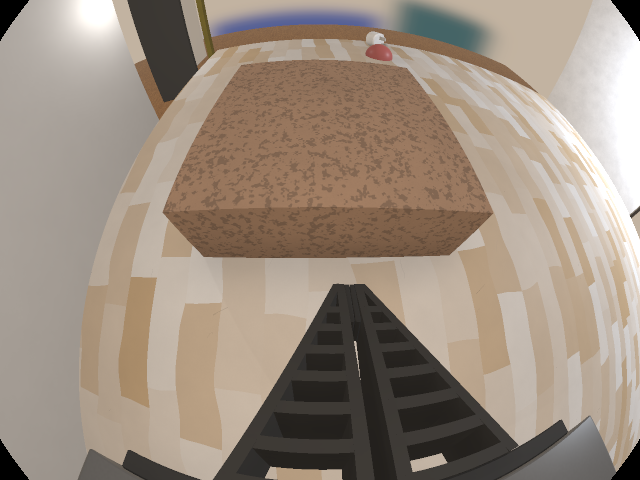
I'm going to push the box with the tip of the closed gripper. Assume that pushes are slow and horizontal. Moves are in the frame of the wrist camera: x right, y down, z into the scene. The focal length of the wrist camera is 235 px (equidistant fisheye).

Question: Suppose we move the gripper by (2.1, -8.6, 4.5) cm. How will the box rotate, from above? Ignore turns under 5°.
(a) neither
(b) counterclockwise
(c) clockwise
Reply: b
